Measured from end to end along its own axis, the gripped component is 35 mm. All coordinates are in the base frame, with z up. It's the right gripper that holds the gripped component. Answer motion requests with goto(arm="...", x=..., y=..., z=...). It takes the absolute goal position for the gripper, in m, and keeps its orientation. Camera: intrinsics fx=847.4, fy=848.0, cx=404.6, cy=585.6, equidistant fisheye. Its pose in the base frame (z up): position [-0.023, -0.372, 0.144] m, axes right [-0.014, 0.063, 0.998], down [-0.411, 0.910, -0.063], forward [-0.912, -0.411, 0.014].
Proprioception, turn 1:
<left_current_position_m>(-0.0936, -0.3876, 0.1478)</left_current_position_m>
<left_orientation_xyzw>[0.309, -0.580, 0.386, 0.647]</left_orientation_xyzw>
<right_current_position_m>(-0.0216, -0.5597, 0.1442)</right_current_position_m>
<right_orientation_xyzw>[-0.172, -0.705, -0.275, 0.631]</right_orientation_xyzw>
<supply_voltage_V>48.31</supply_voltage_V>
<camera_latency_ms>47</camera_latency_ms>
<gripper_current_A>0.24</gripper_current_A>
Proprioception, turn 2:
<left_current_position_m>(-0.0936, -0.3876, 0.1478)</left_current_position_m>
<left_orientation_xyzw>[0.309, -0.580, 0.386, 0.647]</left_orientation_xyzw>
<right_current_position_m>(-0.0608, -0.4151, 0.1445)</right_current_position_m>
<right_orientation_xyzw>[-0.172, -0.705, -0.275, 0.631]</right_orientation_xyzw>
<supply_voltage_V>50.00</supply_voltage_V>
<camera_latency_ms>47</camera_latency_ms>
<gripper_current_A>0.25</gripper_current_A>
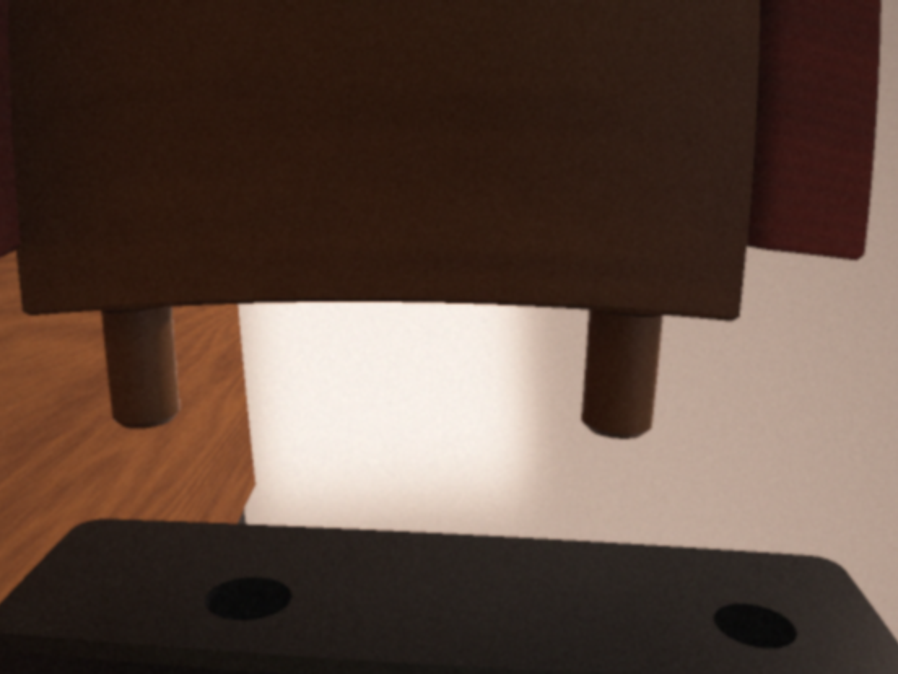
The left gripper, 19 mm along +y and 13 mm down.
goto(arm="left", x=-0.0936, y=-0.3686, z=0.1348)
